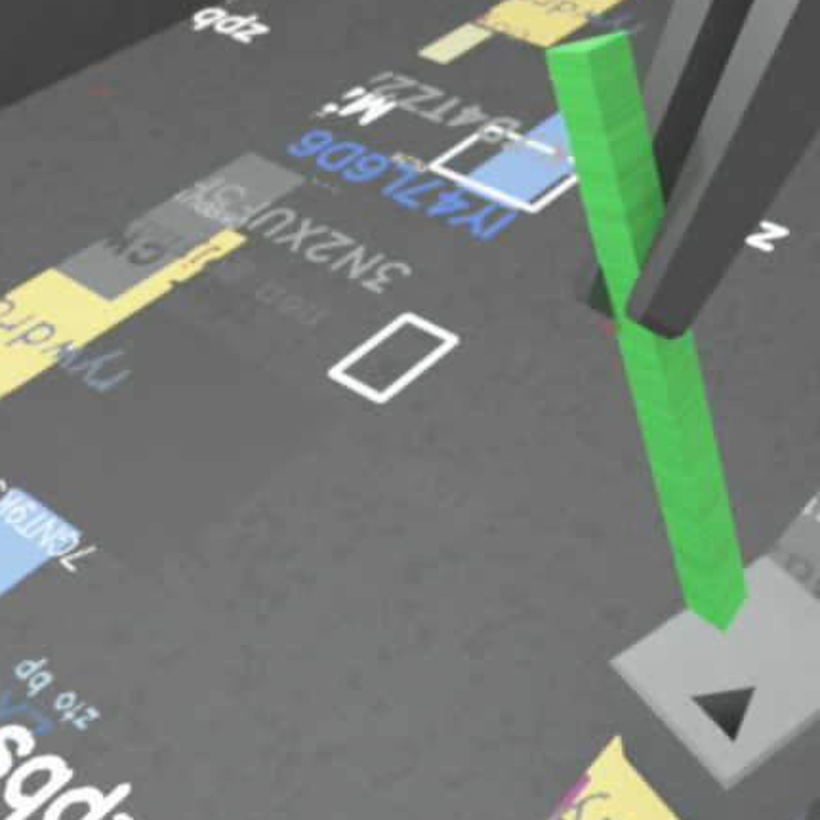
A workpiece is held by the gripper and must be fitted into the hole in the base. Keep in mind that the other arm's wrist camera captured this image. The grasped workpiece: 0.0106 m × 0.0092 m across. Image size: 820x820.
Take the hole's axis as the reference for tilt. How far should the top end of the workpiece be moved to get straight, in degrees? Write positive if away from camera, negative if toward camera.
-17.9°
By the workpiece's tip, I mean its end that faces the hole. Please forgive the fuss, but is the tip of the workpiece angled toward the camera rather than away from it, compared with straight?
Yes
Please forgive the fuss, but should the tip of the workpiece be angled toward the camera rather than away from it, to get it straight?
No
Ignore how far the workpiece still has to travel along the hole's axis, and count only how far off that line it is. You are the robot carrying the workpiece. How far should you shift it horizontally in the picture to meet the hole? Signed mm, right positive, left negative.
+1.4 mm
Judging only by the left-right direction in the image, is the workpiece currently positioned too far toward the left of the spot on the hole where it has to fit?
Yes
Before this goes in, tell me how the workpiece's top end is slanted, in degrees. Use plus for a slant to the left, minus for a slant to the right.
+11.0°
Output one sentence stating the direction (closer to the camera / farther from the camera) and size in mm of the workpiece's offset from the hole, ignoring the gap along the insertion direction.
The workpiece is 1.0 mm farther from the camera.
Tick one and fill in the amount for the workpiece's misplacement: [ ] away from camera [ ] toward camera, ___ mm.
Away from camera, 1.0 mm
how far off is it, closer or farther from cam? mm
farther, 1.0 mm
